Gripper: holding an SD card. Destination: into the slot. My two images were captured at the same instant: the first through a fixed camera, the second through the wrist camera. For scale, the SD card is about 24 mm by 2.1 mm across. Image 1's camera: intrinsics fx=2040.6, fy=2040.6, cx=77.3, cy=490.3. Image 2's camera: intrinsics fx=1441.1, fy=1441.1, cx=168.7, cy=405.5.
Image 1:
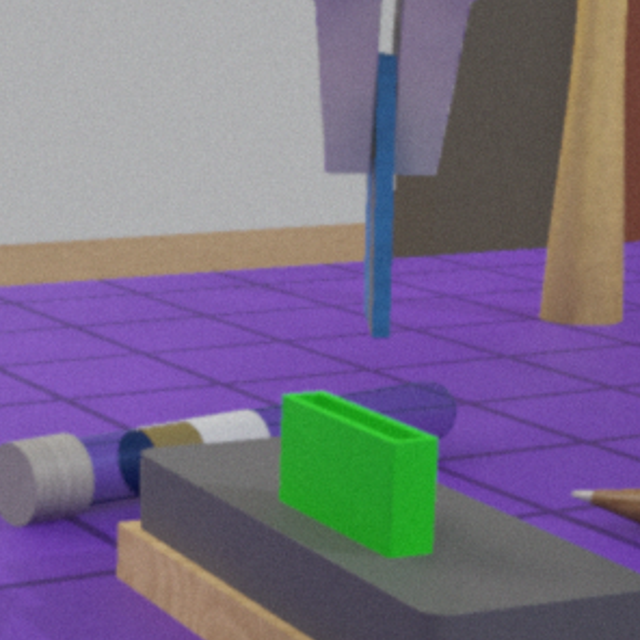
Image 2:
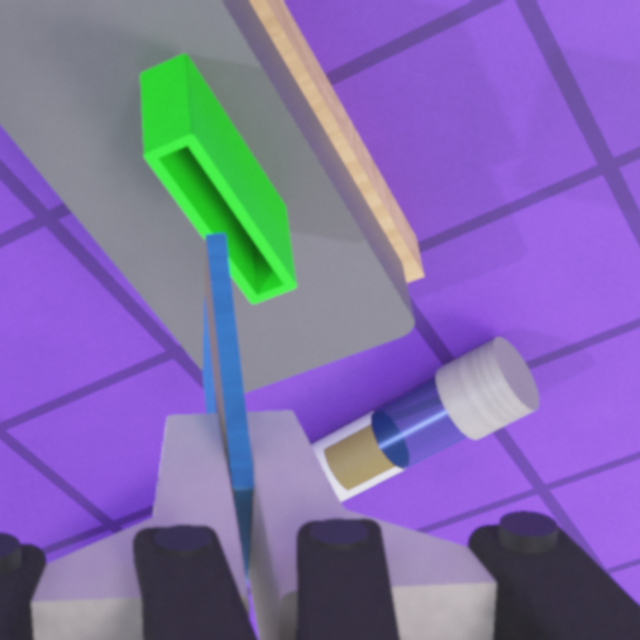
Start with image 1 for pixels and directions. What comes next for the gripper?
Tilt the SD card's rear end 2.0 deg to the near side, pivoting on its leading end. Twist it 27.4 deg counterclockwise, as seen from its rear end. Move the SD card 1.9 mm left and 1.9 mm to the near side. Then push it straight in.
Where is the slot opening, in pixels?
(356, 415)
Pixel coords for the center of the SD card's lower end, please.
(376, 324)
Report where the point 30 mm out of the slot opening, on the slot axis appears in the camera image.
(367, 167)
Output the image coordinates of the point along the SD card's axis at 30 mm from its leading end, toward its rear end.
(381, 71)
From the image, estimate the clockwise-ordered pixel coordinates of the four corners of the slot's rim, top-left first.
(294, 395), (319, 393), (425, 437), (397, 440)
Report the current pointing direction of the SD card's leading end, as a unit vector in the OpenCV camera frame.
[0.01, 0.98, 0.22]
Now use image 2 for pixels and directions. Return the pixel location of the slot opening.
(224, 224)
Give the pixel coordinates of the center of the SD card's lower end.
(213, 306)
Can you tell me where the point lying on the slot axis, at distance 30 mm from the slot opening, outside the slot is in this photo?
(244, 431)
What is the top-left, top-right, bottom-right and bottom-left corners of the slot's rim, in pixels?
(157, 158), (187, 145), (284, 284), (256, 295)
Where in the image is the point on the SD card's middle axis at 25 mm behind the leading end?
(233, 495)
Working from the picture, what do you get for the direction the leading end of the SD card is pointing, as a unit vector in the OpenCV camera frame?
[-0.06, -0.80, 0.59]
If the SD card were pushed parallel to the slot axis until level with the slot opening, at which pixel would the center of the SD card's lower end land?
(207, 236)
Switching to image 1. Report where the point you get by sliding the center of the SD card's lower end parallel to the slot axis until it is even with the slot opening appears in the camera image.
(372, 413)
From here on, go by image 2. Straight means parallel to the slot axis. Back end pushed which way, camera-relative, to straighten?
Toward the camera.
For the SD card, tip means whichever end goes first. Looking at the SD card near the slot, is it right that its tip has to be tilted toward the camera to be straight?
No
